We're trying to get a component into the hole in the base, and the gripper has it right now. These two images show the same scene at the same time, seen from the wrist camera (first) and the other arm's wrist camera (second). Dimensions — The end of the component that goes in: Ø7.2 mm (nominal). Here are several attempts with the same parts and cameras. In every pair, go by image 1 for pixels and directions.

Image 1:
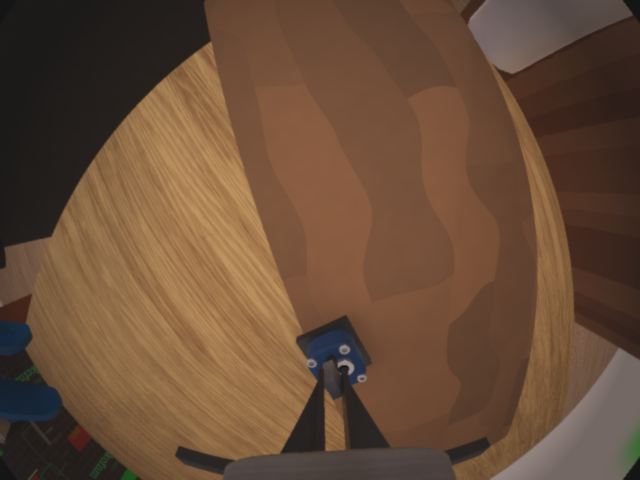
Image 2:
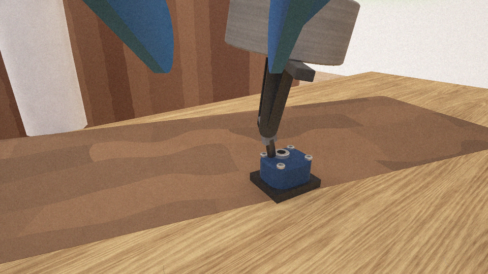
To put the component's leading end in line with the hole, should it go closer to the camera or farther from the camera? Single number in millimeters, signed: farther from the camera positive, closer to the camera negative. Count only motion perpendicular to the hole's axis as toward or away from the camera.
10.4

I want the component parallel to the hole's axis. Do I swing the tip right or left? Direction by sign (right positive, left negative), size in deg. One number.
0

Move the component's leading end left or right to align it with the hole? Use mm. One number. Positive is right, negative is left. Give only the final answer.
6.9

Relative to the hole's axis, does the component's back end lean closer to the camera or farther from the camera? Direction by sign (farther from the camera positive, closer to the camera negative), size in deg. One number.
-10

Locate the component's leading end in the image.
[331, 359]

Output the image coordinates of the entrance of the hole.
[343, 369]

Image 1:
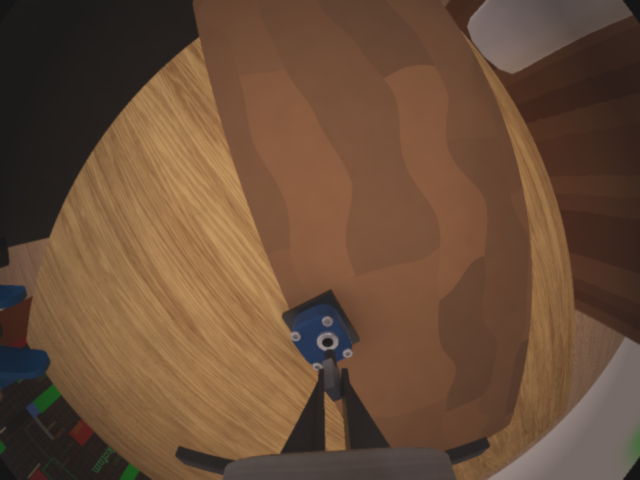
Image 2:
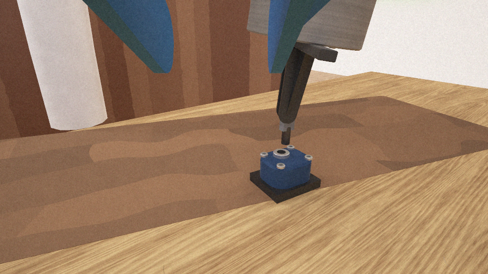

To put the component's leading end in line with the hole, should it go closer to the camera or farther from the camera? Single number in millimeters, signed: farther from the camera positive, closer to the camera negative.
-3.2

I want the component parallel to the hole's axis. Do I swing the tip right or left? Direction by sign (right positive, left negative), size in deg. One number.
1

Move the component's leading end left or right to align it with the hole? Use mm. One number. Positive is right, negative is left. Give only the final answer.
-0.8

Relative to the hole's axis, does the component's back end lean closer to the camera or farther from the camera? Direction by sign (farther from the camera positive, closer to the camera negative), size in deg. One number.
2

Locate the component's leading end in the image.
[329, 353]

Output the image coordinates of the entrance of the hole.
[327, 342]

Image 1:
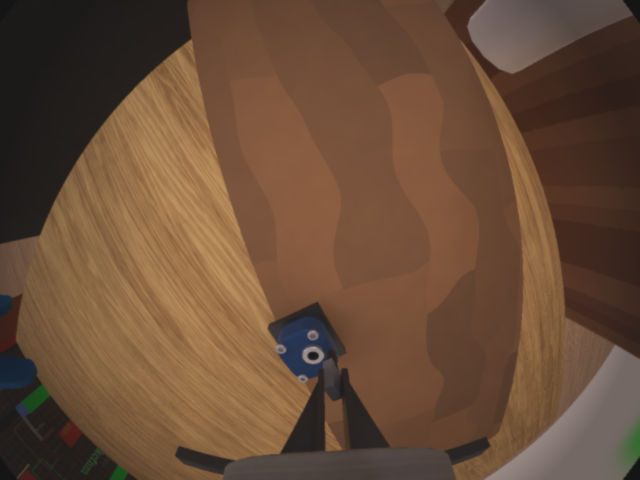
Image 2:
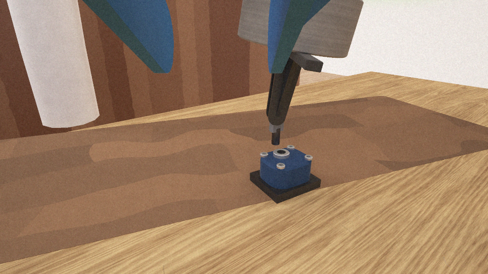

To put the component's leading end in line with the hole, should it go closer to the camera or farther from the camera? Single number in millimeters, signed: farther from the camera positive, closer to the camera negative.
2.7

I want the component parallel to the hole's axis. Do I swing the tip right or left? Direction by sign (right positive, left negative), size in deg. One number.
-2

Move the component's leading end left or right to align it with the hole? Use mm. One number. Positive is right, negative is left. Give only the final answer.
-11.1

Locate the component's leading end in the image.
[330, 354]

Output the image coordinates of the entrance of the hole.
[313, 356]

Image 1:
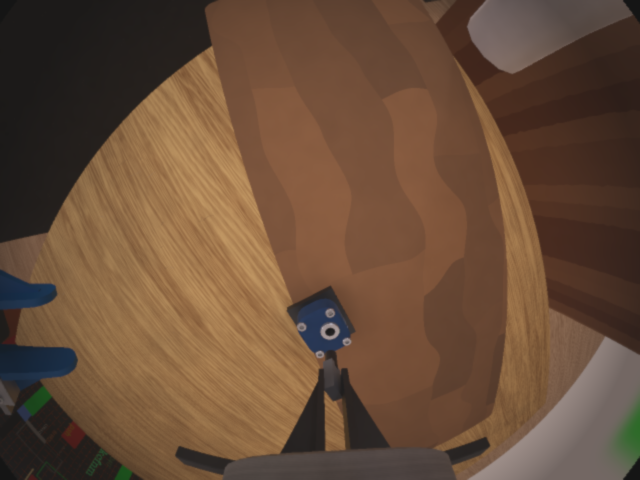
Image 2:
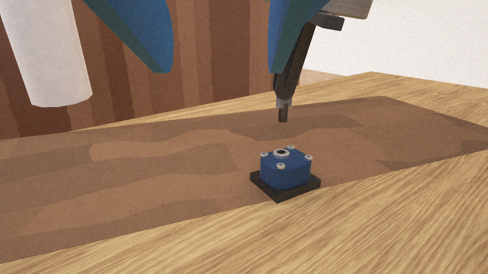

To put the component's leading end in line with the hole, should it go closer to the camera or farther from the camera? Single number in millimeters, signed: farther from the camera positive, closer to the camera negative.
1.8

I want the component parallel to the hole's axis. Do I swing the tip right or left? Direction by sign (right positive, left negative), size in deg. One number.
-5

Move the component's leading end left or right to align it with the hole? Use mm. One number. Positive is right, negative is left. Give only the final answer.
3.0

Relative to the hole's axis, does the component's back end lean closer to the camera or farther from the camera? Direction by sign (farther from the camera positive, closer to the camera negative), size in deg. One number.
-1

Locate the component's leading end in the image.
[330, 354]

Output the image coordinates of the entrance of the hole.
[330, 332]
